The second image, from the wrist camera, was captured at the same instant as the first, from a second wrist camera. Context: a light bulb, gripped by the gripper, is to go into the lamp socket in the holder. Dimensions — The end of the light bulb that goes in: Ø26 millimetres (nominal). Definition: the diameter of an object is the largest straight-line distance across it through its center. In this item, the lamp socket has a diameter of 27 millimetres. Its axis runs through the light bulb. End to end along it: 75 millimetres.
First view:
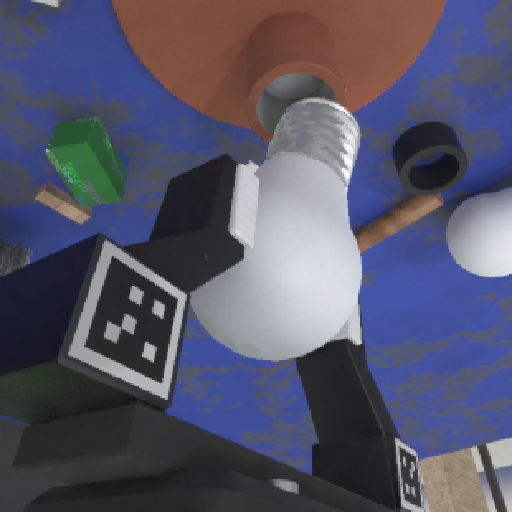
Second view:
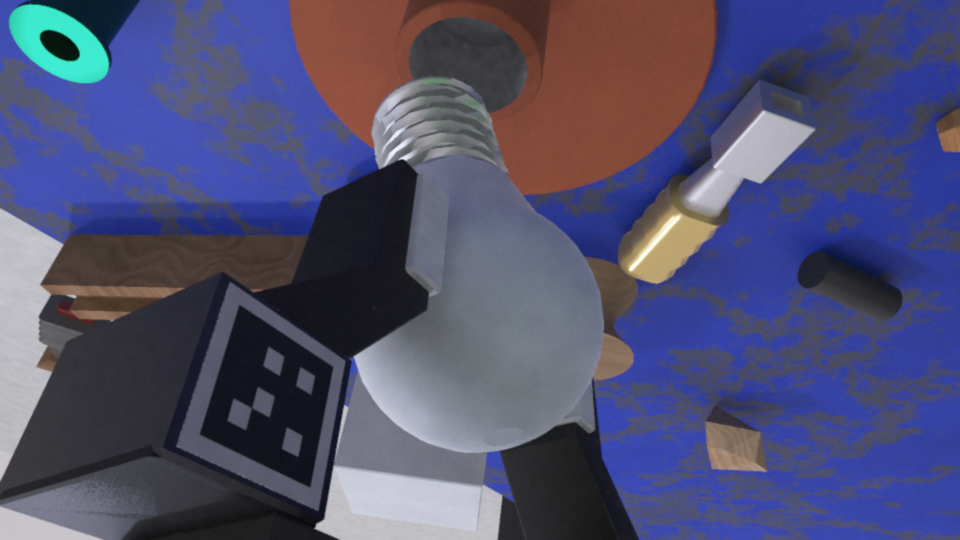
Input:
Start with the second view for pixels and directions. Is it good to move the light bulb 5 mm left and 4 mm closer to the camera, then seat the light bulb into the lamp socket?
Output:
No. That move goes the wrong way. Tilt the light bulb's rear end 17.2° left and 7.4° farther from the camera, pivoting on its leading end. Move the light bulb 5 mm right and 4 mm closer to the camera. Then push it straight in.
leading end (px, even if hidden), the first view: [320, 130]
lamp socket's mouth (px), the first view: [297, 109]
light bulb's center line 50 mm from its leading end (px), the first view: [277, 258]
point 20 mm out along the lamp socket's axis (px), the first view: [301, 147]
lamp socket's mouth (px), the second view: [467, 69]
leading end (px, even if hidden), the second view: [430, 122]
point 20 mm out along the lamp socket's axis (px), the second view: [454, 131]
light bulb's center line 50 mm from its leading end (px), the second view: [473, 306]
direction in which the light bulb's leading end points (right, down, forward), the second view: [-0.19, -0.77, 0.61]
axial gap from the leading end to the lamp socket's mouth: 15 mm
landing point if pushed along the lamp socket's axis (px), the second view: [441, 76]
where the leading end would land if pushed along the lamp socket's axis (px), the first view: [315, 101]

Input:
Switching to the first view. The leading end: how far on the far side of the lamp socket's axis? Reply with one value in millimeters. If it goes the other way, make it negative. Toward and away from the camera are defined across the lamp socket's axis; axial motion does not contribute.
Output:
-2

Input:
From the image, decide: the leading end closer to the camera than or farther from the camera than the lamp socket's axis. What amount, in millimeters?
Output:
closer, 2 mm

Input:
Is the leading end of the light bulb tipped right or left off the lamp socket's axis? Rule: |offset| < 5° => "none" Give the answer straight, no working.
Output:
right
